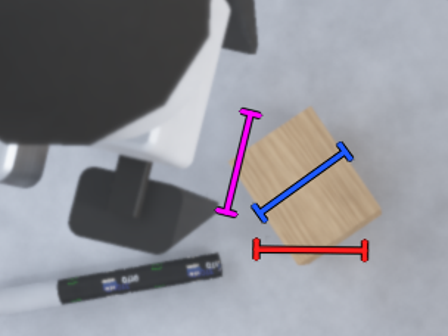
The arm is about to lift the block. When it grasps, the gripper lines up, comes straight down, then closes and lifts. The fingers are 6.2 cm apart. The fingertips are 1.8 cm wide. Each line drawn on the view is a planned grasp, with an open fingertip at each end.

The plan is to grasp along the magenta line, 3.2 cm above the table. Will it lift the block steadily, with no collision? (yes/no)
no
